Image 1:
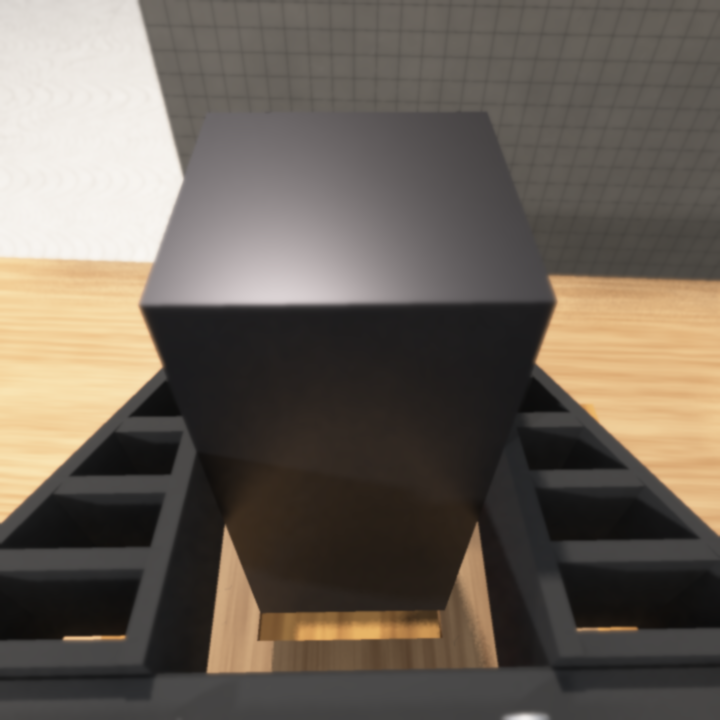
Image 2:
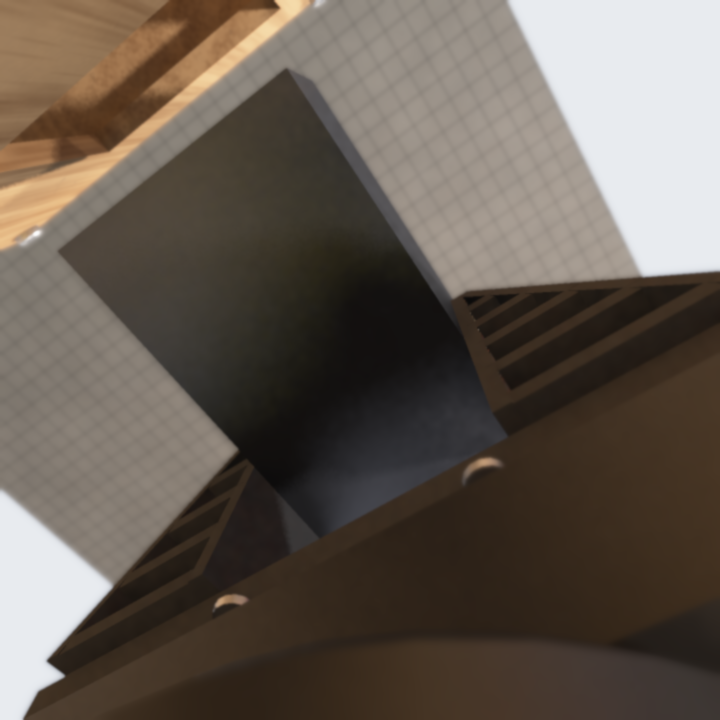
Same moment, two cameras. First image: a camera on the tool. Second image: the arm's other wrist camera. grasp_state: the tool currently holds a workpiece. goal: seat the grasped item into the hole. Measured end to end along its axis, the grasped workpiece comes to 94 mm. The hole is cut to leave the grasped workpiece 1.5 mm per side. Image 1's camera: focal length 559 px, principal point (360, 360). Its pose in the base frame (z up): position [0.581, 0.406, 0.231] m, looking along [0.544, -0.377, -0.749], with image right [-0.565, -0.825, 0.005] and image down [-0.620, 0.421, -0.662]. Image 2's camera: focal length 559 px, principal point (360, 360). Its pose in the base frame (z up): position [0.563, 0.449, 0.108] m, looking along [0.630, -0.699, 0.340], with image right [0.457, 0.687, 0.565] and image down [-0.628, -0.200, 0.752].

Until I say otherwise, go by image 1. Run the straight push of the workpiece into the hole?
Yes. It's lined up and straight, so slide it straight in.
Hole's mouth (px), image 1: (349, 549)
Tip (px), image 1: (352, 524)
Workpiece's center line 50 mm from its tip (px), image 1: (350, 404)
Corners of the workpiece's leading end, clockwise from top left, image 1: (275, 454), (427, 452), (444, 610), (260, 613)
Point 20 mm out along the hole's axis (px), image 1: (348, 515)
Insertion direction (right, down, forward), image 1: [0.00, 0.66, 0.75]
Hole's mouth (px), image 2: (152, 78)
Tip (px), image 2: (203, 153)
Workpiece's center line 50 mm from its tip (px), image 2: (369, 373)
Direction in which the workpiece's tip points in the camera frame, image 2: [-0.56, -0.75, -0.34]
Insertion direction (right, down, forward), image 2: [-0.56, -0.75, -0.34]
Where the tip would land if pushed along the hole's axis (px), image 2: (150, 82)
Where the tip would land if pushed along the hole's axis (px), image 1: (352, 546)
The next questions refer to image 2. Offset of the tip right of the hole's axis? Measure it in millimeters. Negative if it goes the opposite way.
-0.5
